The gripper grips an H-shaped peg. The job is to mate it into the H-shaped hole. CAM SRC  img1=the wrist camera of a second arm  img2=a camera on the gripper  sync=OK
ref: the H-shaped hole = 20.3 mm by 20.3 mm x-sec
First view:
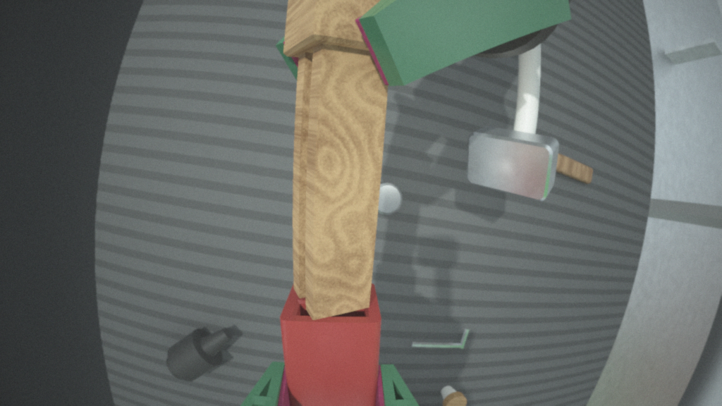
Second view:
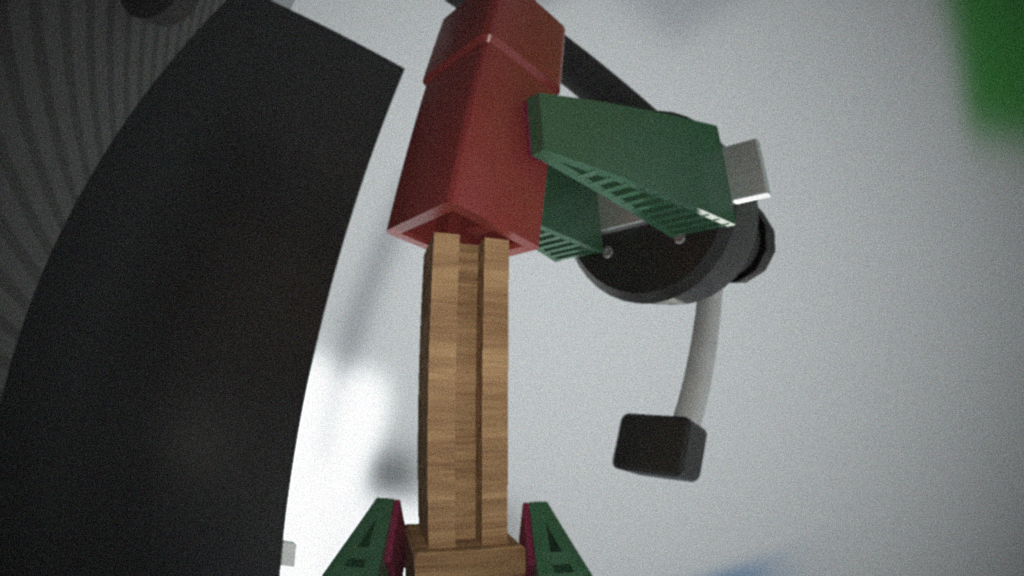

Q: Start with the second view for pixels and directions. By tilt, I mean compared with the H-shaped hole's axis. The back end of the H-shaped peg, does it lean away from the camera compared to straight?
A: Yes
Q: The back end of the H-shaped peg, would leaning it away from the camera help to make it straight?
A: No
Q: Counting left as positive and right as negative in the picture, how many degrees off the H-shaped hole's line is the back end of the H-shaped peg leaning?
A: -7°
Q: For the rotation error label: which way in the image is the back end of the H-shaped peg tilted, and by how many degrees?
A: Right, 7°
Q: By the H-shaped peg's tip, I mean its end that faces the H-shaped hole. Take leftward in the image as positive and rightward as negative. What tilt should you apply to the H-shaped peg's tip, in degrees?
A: -7°
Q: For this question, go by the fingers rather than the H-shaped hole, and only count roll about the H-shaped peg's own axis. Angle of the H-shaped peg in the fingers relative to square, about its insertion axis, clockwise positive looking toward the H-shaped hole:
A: +15°
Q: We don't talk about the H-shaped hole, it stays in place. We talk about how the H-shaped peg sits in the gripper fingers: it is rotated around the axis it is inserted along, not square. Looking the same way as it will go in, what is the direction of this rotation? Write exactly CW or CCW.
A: CW
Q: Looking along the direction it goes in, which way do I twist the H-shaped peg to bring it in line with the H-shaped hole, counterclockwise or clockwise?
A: Twist it 26° clockwise.
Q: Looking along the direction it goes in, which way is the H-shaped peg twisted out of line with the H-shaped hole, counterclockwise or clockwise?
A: It's twisted 26° counterclockwise out of line.
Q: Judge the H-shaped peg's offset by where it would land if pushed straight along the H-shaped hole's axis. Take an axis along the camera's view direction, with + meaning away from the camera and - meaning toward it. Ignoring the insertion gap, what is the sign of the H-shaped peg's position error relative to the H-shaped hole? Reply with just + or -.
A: +
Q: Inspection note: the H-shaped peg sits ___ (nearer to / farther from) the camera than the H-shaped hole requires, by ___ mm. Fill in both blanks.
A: Farther from, 2 mm
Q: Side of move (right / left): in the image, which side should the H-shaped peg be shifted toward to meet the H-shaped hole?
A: Left
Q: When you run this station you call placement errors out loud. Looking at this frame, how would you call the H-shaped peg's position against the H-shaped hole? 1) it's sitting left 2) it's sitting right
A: 2
